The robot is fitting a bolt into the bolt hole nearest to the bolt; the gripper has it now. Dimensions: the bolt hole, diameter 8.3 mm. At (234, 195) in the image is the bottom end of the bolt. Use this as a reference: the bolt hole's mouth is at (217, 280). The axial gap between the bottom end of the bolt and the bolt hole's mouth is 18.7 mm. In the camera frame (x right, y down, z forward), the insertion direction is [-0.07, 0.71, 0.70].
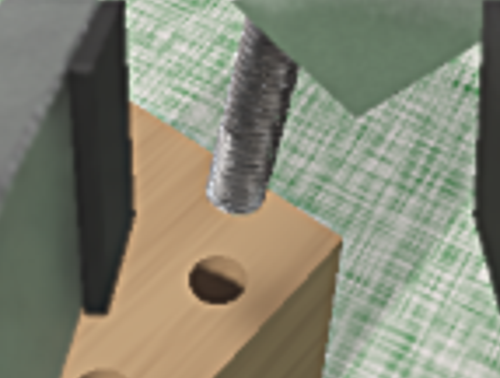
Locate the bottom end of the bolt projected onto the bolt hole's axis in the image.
(221, 196)
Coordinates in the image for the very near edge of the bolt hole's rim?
(216, 305)
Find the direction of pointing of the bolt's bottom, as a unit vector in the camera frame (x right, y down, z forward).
[-0.21, 0.79, 0.58]
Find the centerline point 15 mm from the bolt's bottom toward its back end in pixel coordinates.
(256, 107)
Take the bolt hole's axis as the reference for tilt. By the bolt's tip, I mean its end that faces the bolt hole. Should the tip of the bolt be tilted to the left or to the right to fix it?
The tip should be tilted to the right.
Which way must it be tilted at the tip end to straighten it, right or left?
right
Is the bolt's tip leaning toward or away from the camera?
It's leaning toward the camera.
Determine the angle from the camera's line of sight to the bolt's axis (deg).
47
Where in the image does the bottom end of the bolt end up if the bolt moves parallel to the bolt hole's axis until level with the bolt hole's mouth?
(230, 278)
